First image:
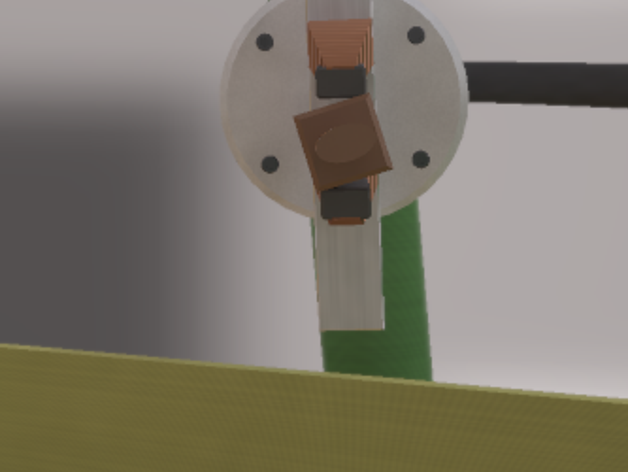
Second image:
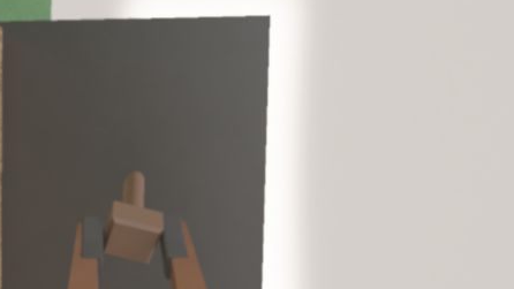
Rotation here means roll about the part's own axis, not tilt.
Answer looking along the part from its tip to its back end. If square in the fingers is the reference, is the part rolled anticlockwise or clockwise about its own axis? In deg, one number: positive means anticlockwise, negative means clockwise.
+15
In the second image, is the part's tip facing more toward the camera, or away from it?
Away
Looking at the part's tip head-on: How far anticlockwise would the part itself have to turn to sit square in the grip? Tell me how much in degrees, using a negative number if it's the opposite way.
-15
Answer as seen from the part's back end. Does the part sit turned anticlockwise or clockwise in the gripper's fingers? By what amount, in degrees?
15° clockwise
